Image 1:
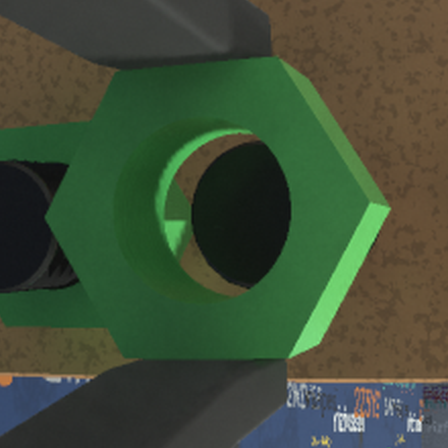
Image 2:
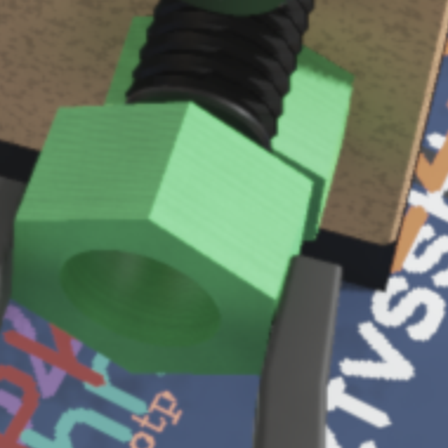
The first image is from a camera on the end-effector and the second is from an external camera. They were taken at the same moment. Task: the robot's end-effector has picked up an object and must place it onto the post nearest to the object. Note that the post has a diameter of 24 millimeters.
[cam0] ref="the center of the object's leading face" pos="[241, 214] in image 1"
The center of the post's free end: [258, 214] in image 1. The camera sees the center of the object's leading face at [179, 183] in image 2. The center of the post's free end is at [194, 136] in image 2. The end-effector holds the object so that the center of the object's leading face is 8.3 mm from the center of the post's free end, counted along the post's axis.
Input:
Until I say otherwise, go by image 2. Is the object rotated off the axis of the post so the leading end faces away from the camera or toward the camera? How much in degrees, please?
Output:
away, 4 degrees
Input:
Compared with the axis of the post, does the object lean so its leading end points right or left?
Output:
right
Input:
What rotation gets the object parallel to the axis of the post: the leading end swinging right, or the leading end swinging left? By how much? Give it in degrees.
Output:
left, 2 degrees
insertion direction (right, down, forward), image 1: [0.40, 0.01, 0.91]
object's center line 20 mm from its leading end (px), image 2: [140, 296]
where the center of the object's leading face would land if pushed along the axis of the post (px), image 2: [194, 136]
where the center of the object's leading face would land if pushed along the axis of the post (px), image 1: [259, 214]
